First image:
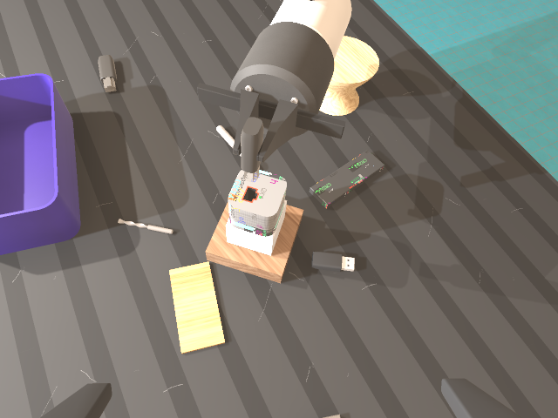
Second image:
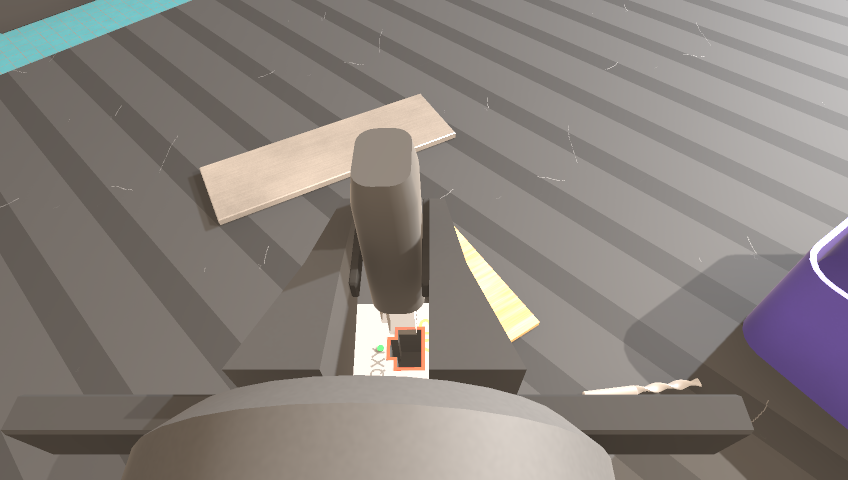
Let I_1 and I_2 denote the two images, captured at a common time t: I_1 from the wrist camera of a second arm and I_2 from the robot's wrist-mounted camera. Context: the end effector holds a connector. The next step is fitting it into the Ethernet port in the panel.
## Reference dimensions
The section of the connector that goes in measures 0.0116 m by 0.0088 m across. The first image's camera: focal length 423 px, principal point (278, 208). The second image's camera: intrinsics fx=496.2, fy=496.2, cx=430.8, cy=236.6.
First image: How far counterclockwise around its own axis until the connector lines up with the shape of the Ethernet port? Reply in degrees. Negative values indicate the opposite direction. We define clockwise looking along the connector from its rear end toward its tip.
1
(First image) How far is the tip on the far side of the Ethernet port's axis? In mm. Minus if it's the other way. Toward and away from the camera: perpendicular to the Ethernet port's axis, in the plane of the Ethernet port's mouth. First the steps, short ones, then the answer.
The first image: tip at (251, 175), Ethernet port at (249, 194)
The second image: tip at (404, 314), Ethernet port at (409, 348)
Let g be the gap along the axis, d the offset away from the first image's camera, and s the offset to the right in the first image
s ≈ 0.8 mm
In the first image it looks 14.1 mm out along the axis: 0.55 g + 0.84 d = 14.1
In the second image it looks 8.5 mm out along the axis: 0.45 g - 0.88 d - 0.18 s = 8.5
Solving: g = 22.8 mm, d = 1.8 mm
Final answer: 1.8
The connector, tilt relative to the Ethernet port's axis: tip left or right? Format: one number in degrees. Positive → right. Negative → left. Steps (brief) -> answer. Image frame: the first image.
Tip at (251, 175)
50 mm back along its center line: (252, 130)
If it were straight, that would be at (251, 130)
The difference has a component of 0.7 px right
At about 1.55 px/mm, that's 0.7 / 1.55 = 0.5 mm
Its rear end leans asin(0.5 / 50) = 1° that way, so its tip points left
Final answer: -1
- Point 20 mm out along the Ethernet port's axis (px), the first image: (250, 179)
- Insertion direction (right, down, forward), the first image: [-0.06, 0.52, 0.85]
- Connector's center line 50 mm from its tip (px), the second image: (384, 173)
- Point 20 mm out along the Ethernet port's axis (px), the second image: (405, 313)
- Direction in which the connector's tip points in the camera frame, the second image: [0.03, 0.63, 0.78]
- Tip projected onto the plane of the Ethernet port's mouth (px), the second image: (408, 354)
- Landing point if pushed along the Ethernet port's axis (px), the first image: (250, 192)
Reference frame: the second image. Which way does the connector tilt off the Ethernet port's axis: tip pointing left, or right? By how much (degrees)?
Right, 1°
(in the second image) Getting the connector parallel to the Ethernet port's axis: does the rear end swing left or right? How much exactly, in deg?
Right, 1°
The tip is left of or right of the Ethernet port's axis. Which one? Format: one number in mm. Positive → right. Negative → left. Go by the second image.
-0.4
